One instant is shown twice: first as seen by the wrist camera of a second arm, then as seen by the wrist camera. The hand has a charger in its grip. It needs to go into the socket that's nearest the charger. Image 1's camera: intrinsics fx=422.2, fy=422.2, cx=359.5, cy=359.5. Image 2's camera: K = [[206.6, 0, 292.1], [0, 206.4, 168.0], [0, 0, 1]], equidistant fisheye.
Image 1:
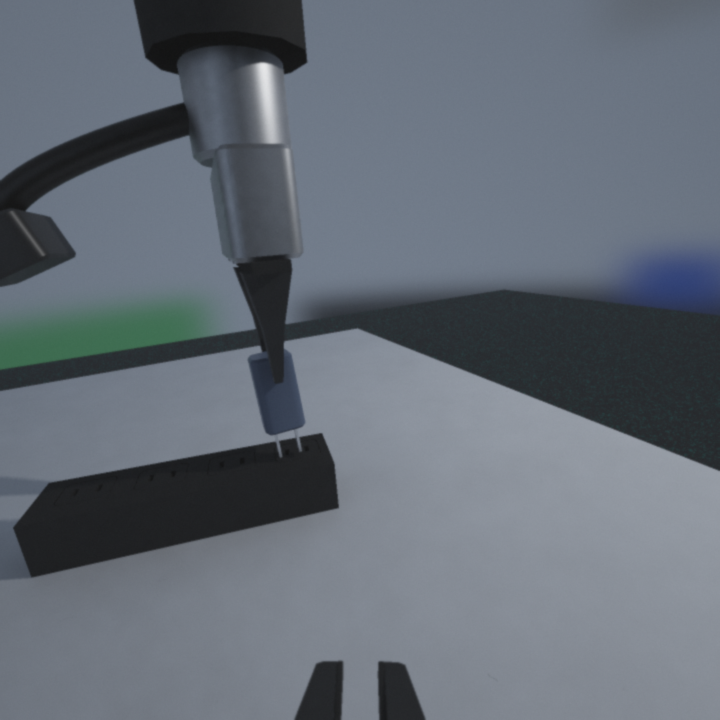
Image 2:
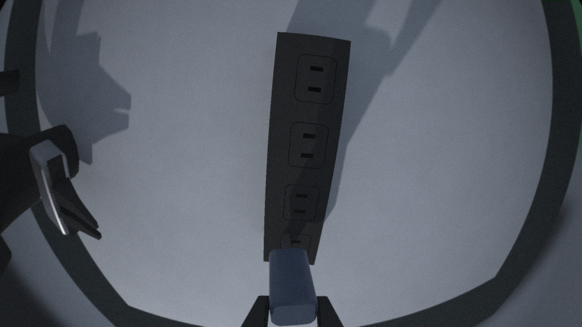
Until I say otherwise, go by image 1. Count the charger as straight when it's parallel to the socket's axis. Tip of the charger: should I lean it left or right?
Left.
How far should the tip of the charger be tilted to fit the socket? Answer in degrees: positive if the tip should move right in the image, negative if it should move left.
-4°
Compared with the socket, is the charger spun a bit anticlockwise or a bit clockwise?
anticlockwise
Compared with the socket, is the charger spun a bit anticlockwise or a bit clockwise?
anticlockwise
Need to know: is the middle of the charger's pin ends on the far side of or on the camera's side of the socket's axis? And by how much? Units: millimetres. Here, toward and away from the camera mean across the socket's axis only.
camera's side, 7 mm
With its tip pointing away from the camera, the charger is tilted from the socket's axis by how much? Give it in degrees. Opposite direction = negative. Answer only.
-5
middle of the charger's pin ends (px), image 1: x=290, y=453
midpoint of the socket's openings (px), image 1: x=297, y=450
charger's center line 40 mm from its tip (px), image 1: x=277, y=394
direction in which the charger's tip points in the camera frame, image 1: [0.16, 0.96, 0.22]
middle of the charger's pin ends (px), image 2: x=286, y=244
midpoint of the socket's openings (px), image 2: x=294, y=247
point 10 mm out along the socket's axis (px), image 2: x=294, y=256
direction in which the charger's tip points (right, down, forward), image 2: [-0.09, -0.30, 0.95]
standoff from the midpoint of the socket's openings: 3 mm
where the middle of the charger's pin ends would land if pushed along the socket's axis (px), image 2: x=286, y=242
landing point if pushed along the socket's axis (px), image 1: x=290, y=456
